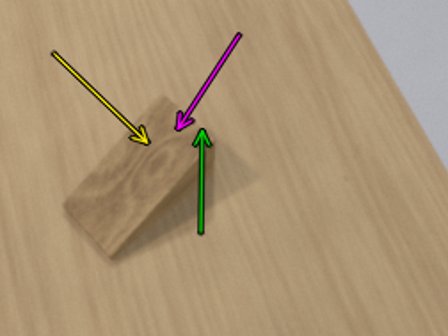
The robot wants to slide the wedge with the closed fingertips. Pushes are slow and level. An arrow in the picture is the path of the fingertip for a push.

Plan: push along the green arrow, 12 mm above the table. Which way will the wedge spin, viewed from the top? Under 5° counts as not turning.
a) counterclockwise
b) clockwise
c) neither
a
